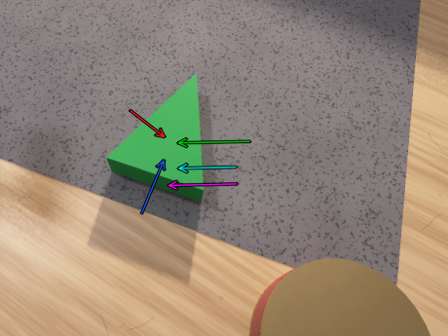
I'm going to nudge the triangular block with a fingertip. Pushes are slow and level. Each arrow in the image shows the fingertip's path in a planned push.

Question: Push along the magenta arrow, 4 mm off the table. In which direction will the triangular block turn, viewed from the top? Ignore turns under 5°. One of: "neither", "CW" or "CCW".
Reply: CW
